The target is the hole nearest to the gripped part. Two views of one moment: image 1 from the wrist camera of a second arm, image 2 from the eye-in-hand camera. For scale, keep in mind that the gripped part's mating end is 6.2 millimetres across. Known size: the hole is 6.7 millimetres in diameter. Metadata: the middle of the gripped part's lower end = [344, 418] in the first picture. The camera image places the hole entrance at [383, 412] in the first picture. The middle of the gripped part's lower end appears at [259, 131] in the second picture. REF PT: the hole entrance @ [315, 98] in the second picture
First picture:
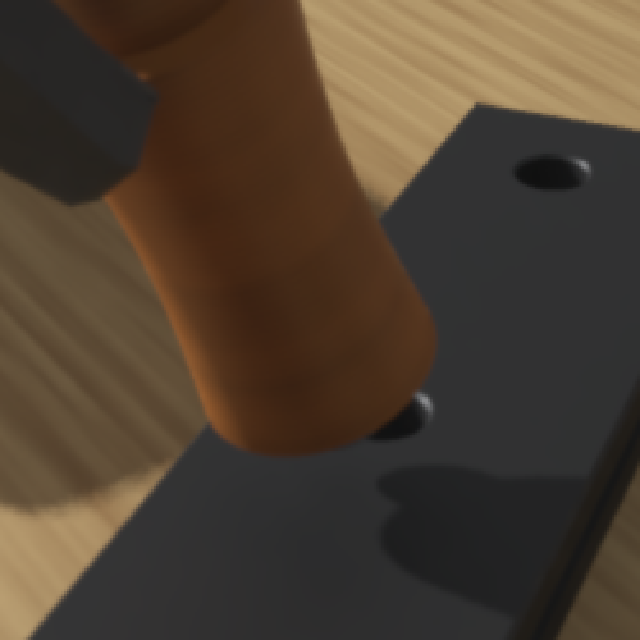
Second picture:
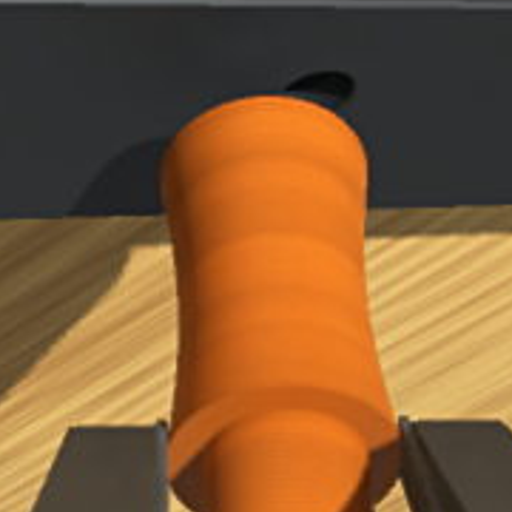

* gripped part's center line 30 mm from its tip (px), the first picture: [181, 73]
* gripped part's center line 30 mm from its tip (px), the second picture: [279, 405]
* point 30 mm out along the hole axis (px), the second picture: [418, 405]
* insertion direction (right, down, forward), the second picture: [-0.21, -0.87, 0.45]
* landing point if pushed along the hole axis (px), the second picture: [248, 97]
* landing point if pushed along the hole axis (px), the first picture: [347, 458]

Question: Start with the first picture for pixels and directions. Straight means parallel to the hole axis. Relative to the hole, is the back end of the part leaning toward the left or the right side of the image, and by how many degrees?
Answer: Toward the left side, 16 degrees

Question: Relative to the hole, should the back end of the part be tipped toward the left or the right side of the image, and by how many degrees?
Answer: Toward the right side, 16 degrees

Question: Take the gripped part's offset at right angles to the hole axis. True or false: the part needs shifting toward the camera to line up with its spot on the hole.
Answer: False

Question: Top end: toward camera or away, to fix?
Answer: away

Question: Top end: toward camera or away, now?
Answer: toward

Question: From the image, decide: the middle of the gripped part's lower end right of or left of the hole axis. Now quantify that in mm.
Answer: left, 2.8 mm

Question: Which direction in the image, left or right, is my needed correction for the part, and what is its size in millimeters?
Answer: Right, 2.8 mm
